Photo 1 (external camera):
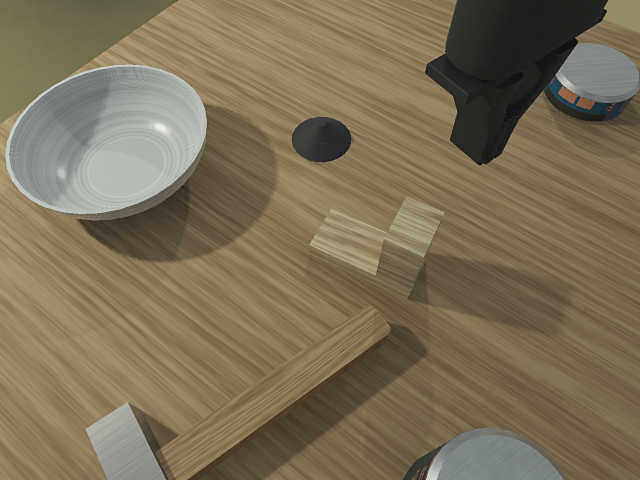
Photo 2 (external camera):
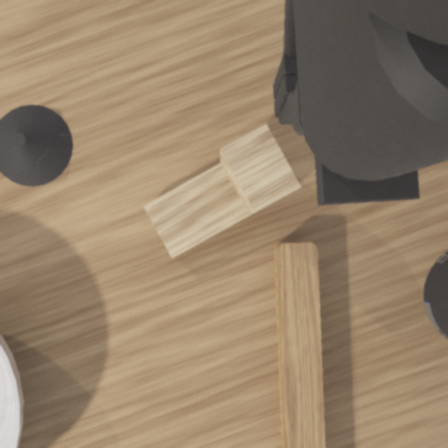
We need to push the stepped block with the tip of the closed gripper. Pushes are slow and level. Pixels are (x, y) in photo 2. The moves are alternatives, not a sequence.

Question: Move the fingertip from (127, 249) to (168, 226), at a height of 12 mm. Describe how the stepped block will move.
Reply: It slides along with almost no turn.

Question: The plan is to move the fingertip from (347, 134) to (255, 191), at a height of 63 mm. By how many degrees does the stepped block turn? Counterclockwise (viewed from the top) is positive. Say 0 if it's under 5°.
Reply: -26

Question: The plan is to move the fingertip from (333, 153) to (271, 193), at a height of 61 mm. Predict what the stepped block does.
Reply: It slides, and turns clockwise by about 25° (seen from above).

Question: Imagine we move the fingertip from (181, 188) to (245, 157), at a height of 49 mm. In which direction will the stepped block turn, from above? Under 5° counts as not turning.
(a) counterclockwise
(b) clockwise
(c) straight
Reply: b

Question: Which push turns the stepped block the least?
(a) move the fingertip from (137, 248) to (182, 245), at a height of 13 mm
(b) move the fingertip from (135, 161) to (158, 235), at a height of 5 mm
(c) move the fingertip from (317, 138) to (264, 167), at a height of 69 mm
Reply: (c)
